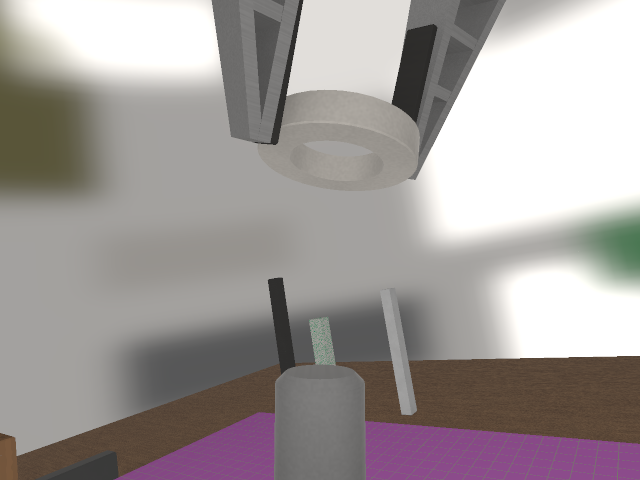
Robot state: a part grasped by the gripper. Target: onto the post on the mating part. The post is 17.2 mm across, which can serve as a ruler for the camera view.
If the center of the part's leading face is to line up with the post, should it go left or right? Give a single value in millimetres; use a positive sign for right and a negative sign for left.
-3.5
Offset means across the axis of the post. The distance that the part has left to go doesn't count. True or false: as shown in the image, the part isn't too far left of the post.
True
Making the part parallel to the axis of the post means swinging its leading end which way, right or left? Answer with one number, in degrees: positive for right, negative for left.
7
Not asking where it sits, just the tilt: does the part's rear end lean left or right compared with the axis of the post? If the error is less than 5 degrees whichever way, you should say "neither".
right
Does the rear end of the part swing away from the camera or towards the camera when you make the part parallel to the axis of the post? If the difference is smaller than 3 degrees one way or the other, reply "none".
towards
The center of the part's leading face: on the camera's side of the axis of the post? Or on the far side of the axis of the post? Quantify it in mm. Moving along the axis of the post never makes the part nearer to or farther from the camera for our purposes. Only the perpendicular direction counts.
far side, 9.3 mm
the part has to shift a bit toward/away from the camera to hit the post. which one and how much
toward, 9.3 mm
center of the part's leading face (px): x=336, y=163
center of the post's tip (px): x=320, y=371
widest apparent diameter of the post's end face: 70 px
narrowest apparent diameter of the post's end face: 15 px
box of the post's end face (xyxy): [285, 364, 354, 379]
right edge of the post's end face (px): x=354, y=371
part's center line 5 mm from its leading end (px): x=338, y=143
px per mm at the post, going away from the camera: 1.1
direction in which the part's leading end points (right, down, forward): [-0.12, 0.97, -0.22]
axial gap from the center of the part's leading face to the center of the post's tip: 44.3 mm
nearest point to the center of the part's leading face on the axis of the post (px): x=320, y=149
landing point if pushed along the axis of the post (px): x=337, y=362
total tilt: 10 degrees
